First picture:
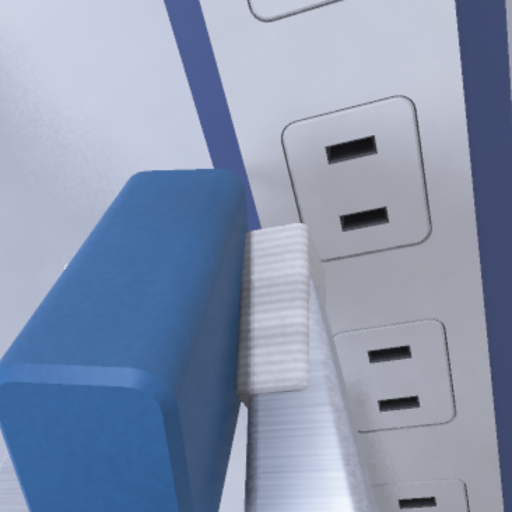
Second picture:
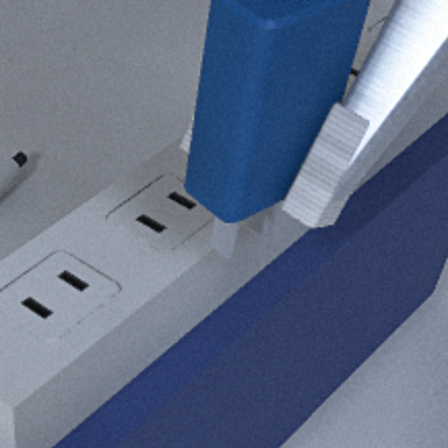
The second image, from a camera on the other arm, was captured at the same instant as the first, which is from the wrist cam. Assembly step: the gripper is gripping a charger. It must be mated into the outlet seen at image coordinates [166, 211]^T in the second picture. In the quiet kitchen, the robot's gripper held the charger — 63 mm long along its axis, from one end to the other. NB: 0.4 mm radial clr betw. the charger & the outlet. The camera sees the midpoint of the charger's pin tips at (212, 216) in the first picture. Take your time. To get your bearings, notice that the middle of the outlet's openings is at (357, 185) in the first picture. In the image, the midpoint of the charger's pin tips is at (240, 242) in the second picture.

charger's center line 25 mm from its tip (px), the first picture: (182, 292)
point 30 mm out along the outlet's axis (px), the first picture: (366, 272)
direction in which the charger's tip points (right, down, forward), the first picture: [0.20, -0.55, 0.81]
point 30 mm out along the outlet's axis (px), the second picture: (177, 106)
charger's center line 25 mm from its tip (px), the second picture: (258, 154)
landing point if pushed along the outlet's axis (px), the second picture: (237, 259)
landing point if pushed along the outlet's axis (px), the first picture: (216, 204)
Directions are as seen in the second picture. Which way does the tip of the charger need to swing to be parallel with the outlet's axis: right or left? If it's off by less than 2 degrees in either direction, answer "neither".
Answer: neither
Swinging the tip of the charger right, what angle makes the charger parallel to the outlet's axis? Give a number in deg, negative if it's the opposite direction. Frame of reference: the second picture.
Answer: 1
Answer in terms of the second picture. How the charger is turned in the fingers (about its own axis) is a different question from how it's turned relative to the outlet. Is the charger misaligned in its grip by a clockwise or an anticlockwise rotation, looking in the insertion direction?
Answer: Clockwise
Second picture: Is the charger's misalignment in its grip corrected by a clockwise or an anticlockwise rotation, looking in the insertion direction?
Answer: Anticlockwise
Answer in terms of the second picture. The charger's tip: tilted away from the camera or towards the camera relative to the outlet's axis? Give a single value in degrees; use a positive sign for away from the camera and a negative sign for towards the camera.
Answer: 1
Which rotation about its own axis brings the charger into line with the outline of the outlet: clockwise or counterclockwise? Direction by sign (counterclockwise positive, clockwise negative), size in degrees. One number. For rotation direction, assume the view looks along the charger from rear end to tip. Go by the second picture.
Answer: 11
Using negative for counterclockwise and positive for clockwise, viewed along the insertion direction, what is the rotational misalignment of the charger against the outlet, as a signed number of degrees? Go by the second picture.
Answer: +11°
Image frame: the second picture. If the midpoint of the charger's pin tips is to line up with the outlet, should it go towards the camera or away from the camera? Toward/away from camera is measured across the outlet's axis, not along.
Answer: away
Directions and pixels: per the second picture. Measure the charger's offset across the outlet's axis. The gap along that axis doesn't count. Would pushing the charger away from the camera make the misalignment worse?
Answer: No
